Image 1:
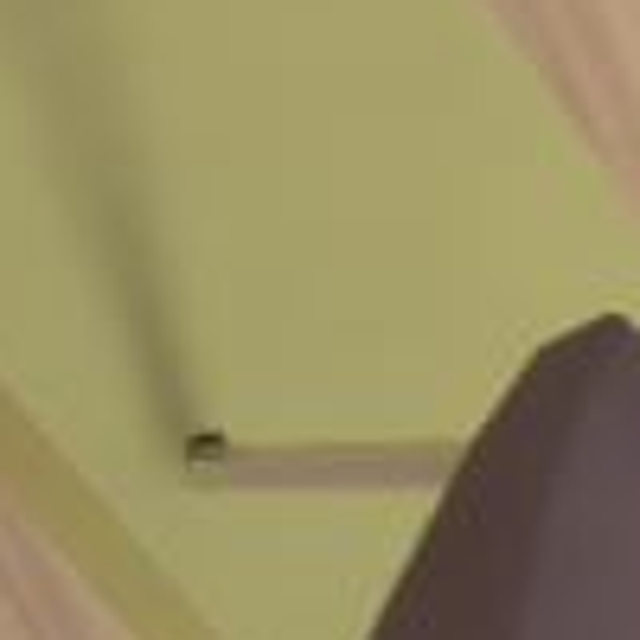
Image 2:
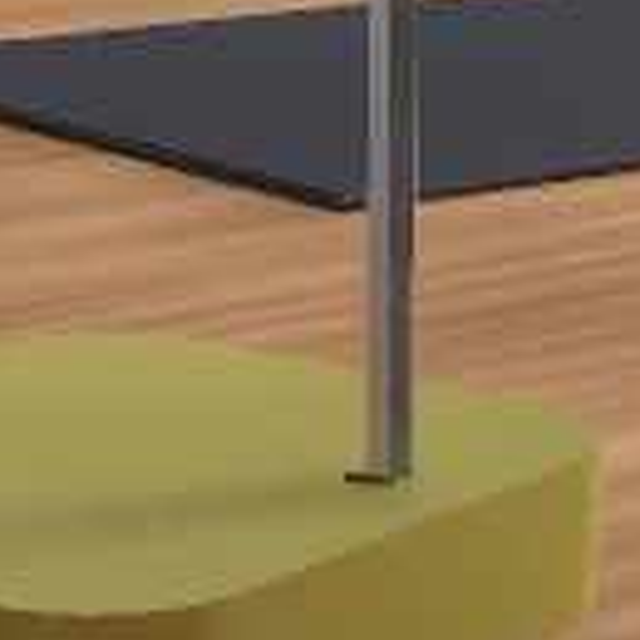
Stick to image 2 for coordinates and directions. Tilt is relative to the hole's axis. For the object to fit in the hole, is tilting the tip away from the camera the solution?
Yes
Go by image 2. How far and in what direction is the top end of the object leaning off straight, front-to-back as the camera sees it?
10° away from the camera
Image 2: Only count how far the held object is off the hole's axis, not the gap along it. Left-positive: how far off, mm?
-1.3 mm
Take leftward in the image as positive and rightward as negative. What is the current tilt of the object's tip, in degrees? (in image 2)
-2°
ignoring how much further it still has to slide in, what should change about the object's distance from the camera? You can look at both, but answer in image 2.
make it farther
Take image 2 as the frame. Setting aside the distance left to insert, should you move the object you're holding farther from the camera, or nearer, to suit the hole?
Farther
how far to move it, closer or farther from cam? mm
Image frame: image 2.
farther, 0.9 mm
